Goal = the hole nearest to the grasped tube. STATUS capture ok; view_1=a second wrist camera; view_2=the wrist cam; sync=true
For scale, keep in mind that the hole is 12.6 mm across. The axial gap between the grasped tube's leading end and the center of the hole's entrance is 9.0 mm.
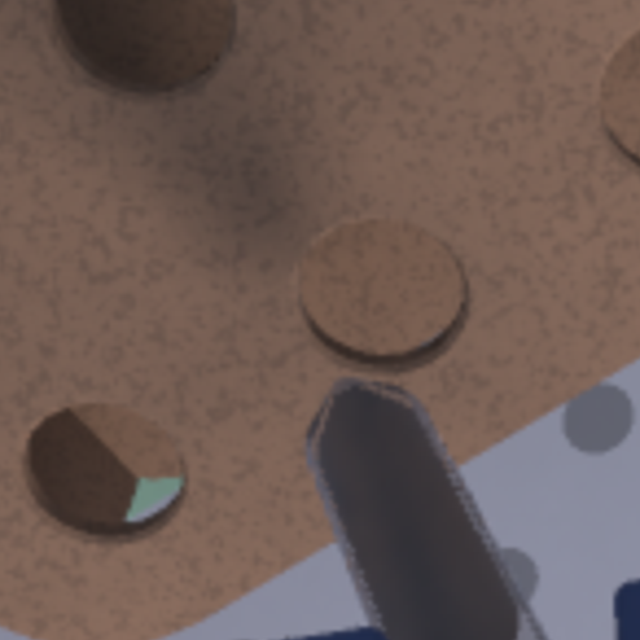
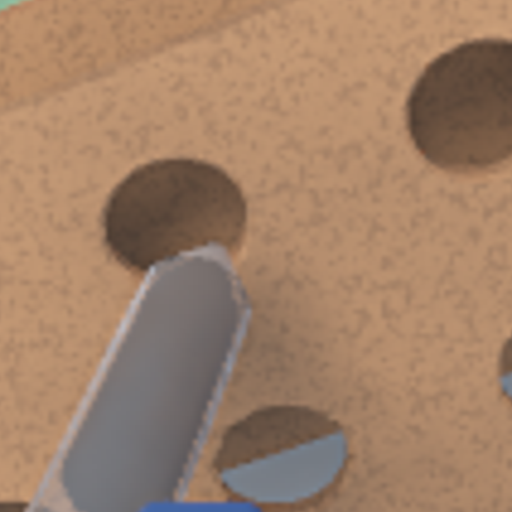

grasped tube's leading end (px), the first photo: [345, 389]
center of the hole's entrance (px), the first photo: [379, 297]
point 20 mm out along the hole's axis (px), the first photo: [354, 446]
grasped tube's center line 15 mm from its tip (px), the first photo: [393, 494]
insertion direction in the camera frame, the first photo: [0.00, -0.41, 0.91]
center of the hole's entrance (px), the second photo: [177, 226]
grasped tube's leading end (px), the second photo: [215, 255]
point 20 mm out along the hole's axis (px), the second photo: [199, 352]
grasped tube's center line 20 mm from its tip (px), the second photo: [156, 392]
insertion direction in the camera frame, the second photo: [0.00, -0.41, 0.91]
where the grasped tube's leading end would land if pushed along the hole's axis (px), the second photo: [204, 204]
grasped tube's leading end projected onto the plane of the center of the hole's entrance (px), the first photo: [357, 327]
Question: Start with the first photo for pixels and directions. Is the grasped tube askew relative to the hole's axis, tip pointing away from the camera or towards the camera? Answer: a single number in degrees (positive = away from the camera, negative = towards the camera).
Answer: 8
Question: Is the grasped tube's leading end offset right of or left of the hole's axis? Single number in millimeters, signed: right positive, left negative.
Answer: -1.3
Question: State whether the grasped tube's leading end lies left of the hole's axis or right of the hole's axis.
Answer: left
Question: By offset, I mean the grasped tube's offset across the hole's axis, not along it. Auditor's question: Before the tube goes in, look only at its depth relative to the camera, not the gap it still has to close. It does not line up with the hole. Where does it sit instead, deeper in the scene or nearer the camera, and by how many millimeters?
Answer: Deeper in the scene, 2.9 mm
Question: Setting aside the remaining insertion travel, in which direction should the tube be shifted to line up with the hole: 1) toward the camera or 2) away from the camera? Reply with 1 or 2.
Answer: 1
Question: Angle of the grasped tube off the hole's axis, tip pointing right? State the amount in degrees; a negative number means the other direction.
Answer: -16
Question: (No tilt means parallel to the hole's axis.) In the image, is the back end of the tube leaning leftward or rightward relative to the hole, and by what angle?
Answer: Rightward, 16°
